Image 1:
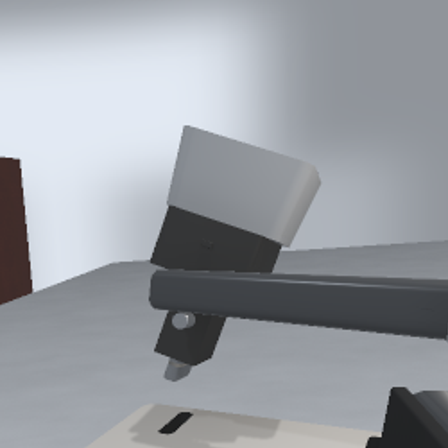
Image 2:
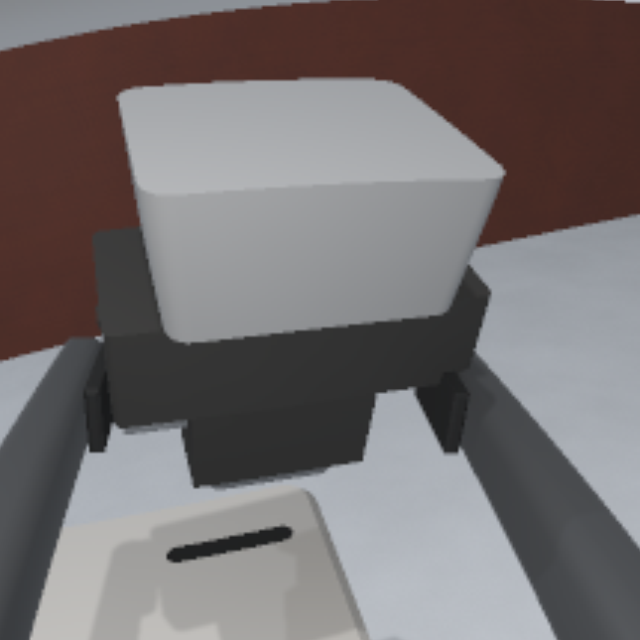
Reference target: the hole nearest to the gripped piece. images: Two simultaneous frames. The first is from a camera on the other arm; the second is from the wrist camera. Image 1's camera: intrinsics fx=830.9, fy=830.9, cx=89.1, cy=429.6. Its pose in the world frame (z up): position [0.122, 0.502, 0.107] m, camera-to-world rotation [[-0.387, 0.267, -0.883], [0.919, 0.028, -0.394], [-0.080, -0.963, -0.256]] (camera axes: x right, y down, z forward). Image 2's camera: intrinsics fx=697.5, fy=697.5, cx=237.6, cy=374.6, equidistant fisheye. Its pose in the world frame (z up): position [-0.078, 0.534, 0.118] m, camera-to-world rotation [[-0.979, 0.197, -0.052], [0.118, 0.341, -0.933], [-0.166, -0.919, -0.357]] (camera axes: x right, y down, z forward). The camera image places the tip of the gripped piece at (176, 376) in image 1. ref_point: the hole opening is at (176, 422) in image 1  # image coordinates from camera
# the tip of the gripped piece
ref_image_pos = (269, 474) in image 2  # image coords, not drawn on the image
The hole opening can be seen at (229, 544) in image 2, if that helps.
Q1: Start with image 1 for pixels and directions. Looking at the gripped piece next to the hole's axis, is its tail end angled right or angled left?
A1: right

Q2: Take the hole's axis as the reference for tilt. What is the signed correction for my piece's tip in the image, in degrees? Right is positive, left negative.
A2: 17°

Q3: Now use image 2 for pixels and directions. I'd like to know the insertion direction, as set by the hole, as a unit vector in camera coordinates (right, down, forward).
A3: [0.15, 0.88, 0.46]

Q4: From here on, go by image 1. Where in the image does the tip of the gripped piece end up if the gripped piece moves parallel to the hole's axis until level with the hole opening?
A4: (174, 412)

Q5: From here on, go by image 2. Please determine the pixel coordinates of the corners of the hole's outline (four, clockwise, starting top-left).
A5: (166, 549), (289, 524), (293, 538), (168, 564)

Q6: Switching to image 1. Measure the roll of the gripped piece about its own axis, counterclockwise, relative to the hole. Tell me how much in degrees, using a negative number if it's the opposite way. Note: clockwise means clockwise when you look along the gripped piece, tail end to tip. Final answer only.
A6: 4

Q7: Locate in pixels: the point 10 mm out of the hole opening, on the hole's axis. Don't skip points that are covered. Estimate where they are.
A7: (178, 385)

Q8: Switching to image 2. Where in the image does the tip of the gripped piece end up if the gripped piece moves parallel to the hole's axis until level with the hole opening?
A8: (276, 521)

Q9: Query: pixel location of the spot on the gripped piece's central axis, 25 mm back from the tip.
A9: (279, 355)

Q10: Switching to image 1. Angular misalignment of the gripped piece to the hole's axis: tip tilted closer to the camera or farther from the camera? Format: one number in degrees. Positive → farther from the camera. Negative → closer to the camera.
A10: -4

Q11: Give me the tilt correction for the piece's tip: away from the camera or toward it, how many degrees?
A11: Away from the camera, 4°

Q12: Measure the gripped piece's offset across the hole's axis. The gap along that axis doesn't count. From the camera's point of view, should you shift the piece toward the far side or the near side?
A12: The near side

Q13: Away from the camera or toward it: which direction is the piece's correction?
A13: Toward the camera.

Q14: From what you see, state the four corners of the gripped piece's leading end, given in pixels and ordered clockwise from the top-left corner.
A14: (162, 377), (178, 370), (189, 374), (174, 382)

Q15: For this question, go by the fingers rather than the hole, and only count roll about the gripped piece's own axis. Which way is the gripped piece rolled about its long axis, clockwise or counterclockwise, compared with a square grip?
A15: counterclockwise

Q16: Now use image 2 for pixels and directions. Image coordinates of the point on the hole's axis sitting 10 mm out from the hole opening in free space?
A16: (219, 497)

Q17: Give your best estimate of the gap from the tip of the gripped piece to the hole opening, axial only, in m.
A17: 0.0101
